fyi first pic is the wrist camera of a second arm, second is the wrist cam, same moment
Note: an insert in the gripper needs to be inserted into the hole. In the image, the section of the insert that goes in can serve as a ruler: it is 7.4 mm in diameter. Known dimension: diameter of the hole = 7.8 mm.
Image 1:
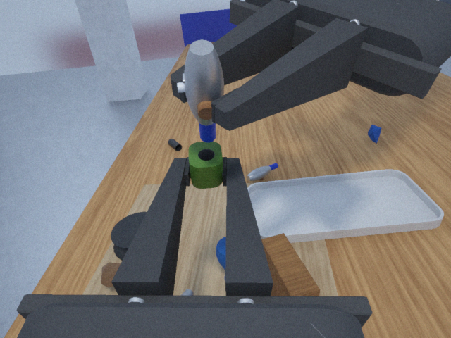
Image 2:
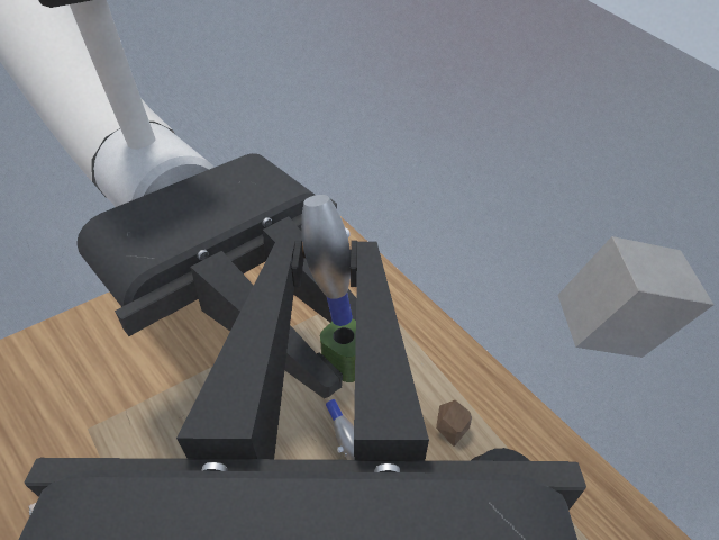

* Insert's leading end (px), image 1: (208, 136)
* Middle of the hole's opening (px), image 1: (206, 154)
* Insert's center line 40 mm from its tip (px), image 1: (202, 66)
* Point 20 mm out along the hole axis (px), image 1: (204, 122)
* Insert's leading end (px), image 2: (342, 319)
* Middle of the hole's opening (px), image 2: (343, 335)
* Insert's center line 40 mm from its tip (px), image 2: (321, 222)
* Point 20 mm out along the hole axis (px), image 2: (342, 298)
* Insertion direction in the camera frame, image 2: [0.01, 0.74, 0.67]
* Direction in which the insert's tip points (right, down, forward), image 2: [0.15, 0.82, 0.55]
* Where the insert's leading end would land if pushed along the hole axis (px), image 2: (343, 338)
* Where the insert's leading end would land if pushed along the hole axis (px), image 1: (209, 153)
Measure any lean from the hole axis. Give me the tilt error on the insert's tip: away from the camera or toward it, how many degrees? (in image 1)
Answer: Away from the camera, 11°
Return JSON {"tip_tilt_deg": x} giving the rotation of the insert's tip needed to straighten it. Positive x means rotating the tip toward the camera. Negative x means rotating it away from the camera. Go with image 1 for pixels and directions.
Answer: {"tip_tilt_deg": 11}
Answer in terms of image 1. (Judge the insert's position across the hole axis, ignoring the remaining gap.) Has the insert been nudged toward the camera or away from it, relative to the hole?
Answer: Away from it
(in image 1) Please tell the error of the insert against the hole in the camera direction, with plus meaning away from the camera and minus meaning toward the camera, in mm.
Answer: +1 mm
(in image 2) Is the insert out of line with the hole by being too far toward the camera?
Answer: Yes
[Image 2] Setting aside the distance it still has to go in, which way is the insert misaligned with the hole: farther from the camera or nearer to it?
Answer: Nearer
